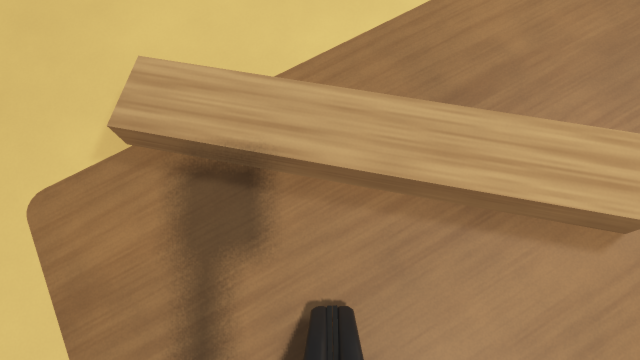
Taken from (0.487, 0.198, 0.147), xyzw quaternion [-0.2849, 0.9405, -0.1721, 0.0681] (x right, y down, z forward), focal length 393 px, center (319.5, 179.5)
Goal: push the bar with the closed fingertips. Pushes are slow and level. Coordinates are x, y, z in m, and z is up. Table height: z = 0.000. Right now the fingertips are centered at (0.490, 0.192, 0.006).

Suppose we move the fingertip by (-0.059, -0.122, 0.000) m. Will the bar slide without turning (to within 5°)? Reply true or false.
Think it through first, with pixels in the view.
The push goes from (332, 311) to (625, 129).
In the view, it goes mostly right.
The center of mass is at (368, 139).
The push's line passes below the center of mass.
Pushing right, below the center of mass, turns it counterclockwise.
Answer: false
